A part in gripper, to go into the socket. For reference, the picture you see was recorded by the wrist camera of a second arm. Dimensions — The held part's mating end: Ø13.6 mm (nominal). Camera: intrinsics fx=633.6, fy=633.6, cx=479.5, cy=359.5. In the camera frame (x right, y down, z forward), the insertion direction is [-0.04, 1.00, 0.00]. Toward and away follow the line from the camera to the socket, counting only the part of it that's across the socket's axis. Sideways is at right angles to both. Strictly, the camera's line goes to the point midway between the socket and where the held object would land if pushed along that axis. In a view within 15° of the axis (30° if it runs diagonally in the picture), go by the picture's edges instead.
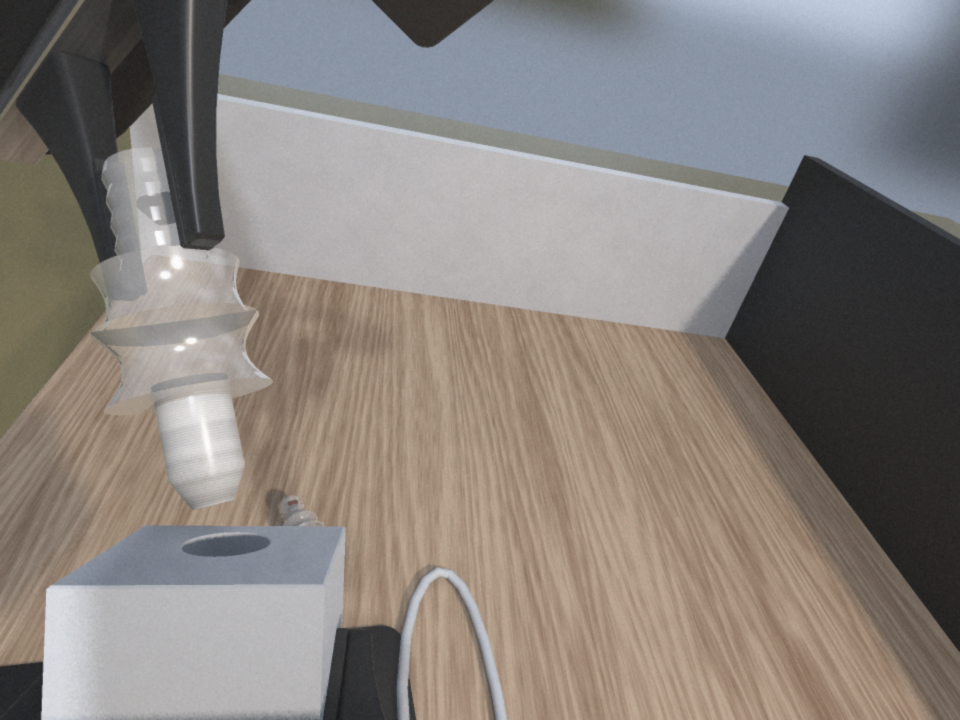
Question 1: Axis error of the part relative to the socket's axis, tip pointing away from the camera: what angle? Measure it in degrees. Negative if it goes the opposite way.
-12
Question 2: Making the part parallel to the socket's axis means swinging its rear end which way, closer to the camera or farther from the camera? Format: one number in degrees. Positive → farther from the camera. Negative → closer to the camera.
-12
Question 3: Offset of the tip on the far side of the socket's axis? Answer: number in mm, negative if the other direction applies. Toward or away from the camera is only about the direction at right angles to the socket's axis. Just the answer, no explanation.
+13
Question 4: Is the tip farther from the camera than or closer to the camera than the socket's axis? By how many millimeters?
Farther, 13 mm
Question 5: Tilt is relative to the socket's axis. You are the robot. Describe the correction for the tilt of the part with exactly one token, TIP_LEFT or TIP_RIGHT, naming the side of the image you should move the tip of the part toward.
TIP_LEFT
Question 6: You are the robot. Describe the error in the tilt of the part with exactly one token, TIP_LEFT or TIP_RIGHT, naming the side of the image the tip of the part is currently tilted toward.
TIP_RIGHT
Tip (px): (213, 504)
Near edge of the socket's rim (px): (227, 555)
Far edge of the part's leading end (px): (214, 504)
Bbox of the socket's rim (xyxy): [182, 532, 270, 556]
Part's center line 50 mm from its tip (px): (165, 253)
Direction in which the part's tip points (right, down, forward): [0.24, 0.97, -0.11]
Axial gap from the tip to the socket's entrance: 4 mm
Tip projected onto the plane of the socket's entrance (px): (213, 525)
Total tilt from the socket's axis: 17°
